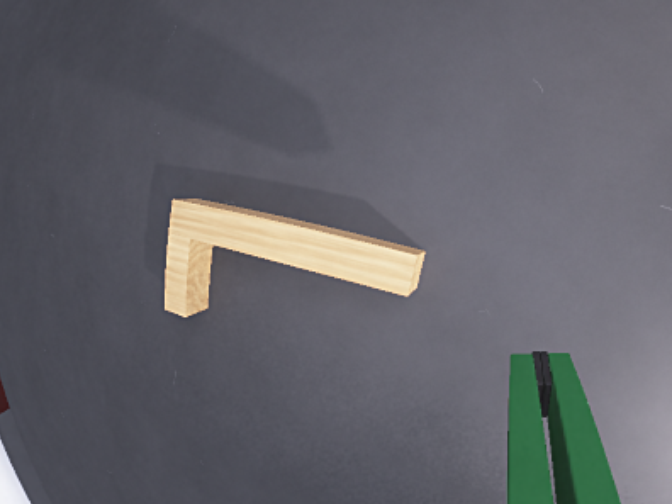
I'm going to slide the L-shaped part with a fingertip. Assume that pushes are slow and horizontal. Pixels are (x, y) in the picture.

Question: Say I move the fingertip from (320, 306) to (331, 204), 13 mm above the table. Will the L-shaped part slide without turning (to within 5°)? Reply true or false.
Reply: false
